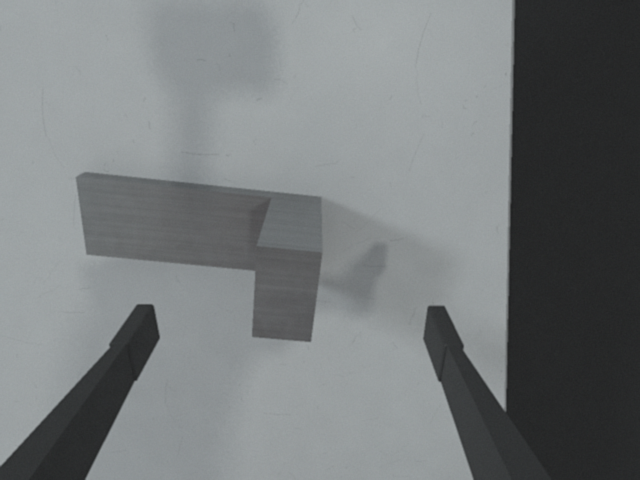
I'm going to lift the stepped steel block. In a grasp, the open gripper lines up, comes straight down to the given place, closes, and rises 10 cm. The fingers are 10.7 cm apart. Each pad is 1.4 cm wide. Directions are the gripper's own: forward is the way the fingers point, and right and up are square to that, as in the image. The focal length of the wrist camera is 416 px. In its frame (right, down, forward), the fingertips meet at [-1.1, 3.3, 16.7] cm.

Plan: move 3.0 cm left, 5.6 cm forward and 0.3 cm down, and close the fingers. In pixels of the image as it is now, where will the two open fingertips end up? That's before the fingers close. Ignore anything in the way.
[139, 261] and [343, 262]

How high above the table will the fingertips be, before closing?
2.8 cm

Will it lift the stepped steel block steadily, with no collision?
Yes.
